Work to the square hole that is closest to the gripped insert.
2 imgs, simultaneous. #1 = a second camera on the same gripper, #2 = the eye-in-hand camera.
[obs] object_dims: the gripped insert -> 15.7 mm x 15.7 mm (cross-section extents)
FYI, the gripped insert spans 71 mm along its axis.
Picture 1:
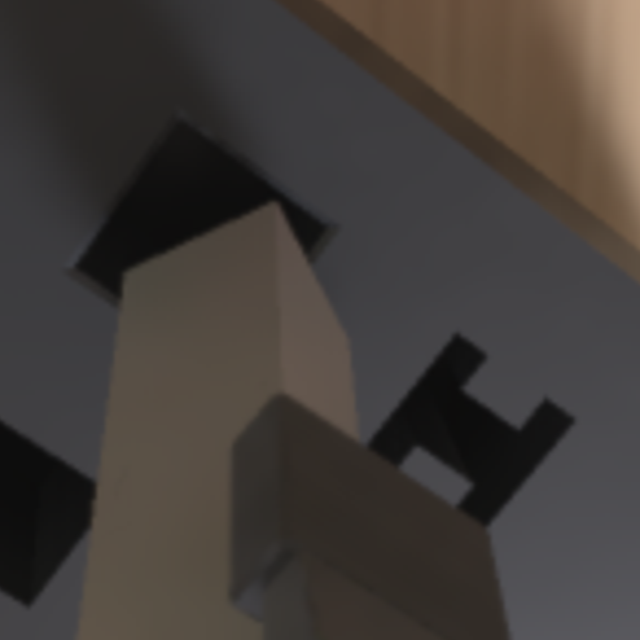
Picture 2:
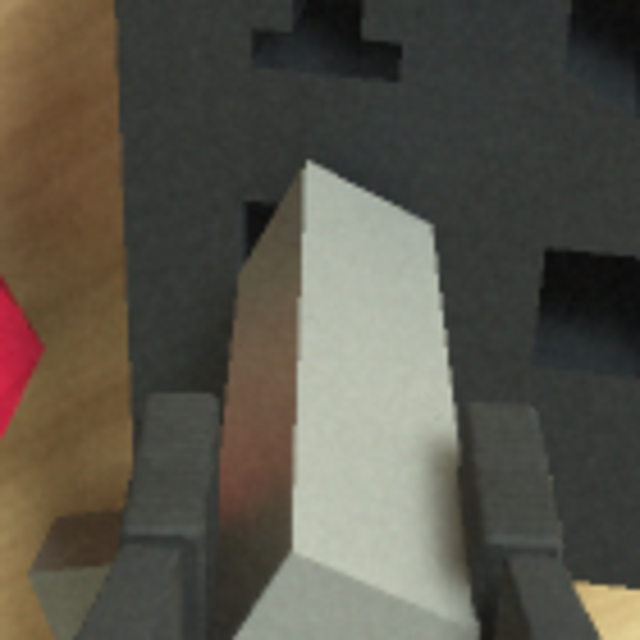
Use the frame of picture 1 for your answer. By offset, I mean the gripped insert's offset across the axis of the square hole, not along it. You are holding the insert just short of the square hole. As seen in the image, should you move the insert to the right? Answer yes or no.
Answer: No
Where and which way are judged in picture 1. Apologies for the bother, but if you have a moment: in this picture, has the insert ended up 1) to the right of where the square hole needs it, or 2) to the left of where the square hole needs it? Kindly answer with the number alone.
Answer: 1
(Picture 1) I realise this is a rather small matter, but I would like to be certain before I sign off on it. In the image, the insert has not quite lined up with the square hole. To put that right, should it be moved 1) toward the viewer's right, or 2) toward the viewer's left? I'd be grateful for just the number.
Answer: 2
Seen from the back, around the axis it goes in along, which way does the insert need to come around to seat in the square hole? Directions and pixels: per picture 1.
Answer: Counterclockwise
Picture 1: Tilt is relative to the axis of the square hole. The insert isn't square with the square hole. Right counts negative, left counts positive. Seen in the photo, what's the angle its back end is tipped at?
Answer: 4.9°
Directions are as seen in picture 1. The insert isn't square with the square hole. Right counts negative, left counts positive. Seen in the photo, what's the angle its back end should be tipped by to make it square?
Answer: -4.9°
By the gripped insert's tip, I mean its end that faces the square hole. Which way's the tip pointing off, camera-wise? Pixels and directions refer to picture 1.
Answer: Toward the camera.
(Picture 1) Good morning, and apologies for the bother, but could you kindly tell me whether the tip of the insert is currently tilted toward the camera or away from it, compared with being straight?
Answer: Toward
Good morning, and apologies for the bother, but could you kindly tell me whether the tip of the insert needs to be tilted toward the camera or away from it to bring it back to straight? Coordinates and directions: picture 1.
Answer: Away
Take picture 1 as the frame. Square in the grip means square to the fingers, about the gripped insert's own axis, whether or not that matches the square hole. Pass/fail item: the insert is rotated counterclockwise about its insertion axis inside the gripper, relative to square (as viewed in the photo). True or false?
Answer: False
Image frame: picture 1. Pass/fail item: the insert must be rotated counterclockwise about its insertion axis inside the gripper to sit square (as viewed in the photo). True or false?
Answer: True
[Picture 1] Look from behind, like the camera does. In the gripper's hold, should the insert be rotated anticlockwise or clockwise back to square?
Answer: It should be rotated anticlockwise by 26.4 degrees.
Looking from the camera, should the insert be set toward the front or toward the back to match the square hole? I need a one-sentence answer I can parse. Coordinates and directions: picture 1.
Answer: It should be set toward the front.
